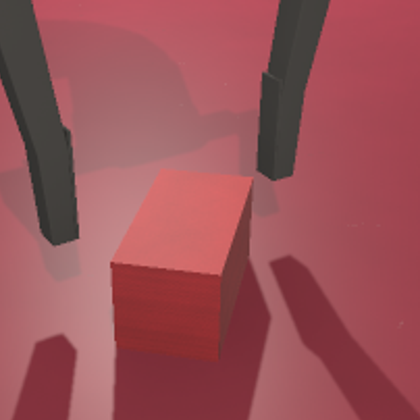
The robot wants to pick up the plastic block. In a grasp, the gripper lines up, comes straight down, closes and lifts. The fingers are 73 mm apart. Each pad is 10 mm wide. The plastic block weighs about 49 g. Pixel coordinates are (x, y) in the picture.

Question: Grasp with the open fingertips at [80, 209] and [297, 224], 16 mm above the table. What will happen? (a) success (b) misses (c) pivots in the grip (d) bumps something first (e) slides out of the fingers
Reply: a
